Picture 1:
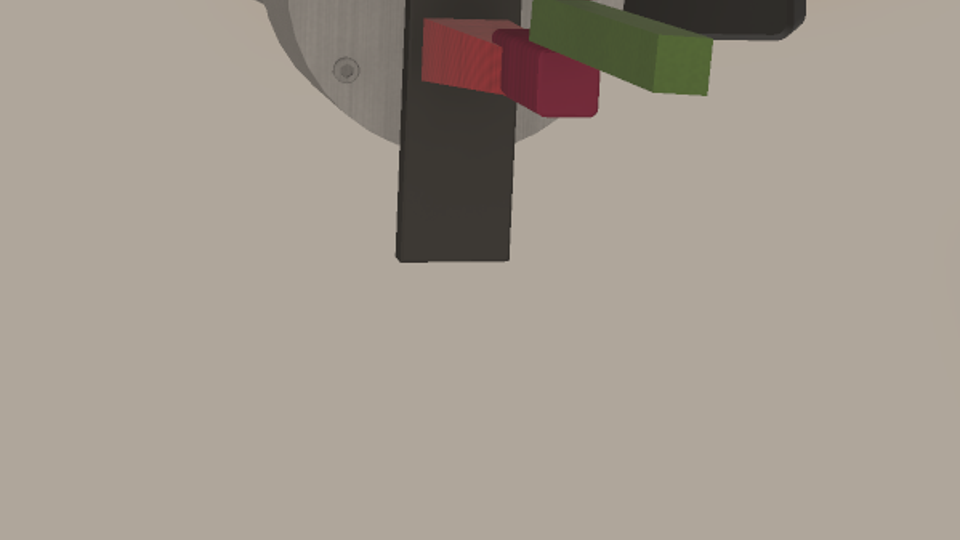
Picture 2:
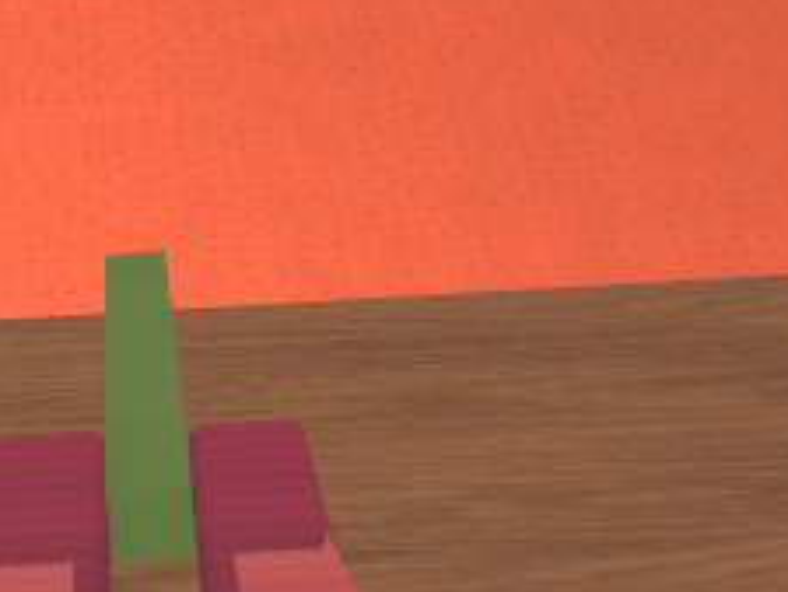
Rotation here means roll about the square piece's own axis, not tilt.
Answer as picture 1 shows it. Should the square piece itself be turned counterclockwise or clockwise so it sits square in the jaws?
counterclockwise
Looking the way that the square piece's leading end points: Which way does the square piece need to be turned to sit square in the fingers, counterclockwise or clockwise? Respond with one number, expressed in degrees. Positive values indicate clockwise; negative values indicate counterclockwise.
3
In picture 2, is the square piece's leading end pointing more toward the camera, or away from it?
away
